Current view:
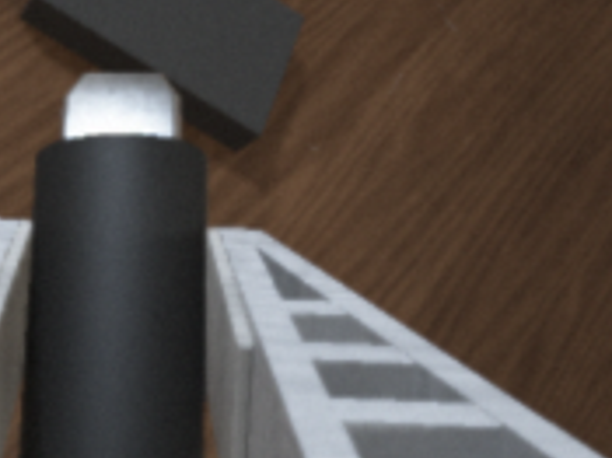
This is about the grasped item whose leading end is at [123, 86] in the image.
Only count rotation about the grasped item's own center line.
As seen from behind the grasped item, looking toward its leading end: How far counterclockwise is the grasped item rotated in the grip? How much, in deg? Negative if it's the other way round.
5
